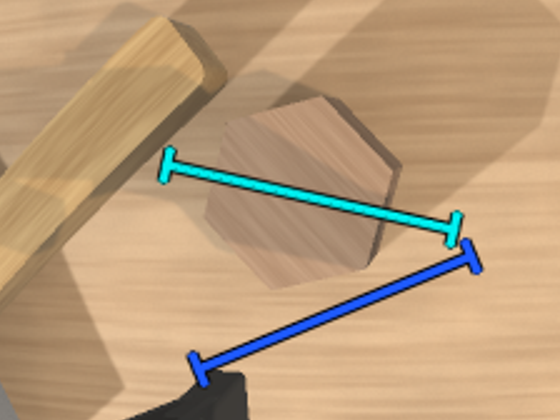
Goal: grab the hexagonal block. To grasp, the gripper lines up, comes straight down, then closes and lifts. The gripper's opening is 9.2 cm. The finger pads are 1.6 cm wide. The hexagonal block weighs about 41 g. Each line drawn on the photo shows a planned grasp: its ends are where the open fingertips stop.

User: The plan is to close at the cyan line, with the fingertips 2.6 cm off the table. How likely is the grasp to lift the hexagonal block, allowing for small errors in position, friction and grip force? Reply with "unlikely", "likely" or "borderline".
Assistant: likely
